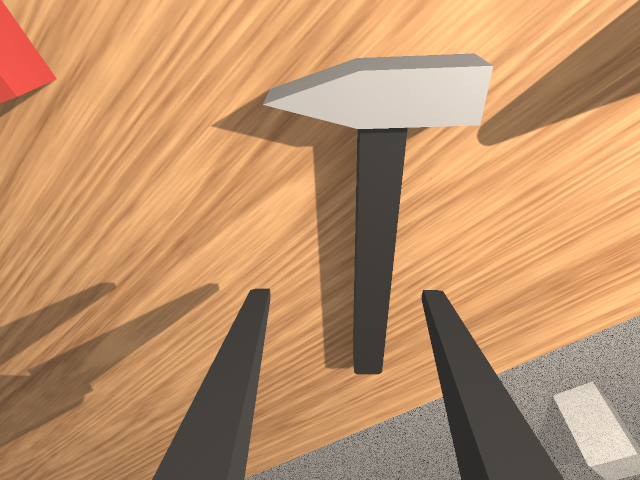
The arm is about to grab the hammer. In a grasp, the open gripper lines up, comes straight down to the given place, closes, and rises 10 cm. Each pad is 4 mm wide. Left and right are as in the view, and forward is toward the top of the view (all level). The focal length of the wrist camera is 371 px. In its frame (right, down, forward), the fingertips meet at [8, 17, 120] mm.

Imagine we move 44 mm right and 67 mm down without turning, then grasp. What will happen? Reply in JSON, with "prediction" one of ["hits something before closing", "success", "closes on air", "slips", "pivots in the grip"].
{"prediction": "hits something before closing"}

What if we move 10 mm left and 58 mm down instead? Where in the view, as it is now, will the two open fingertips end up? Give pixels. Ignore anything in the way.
[264, 199] and [374, 199]

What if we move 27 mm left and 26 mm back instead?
[204, 341] and [337, 343]

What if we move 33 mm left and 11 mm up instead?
[158, 316] and [320, 317]

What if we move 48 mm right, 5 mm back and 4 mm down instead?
[413, 296] and [560, 297]

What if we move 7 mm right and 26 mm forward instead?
[287, 225] and [462, 226]

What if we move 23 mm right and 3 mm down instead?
[339, 287] and [489, 288]

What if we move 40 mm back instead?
[278, 365] and [404, 367]

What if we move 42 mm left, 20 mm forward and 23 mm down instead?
[152, 200] and [295, 200]
